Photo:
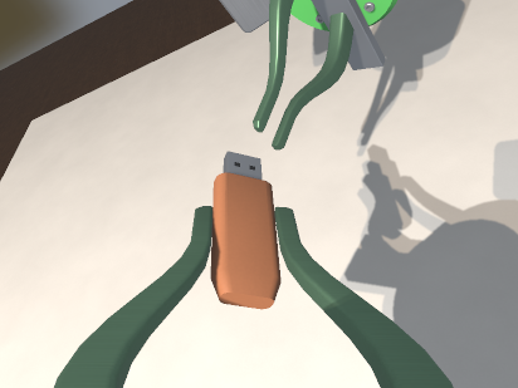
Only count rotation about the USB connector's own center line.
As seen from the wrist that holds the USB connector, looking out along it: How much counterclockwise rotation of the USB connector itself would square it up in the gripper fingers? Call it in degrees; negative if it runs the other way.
17
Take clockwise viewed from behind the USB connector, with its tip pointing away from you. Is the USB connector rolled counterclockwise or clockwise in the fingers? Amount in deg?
clockwise, 17°
